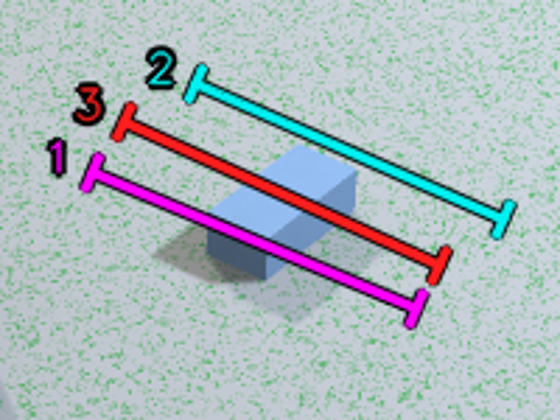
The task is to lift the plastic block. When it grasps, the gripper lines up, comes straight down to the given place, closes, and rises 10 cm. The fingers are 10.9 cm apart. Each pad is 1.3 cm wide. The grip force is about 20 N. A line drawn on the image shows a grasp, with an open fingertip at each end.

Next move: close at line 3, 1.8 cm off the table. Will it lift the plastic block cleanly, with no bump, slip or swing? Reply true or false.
false
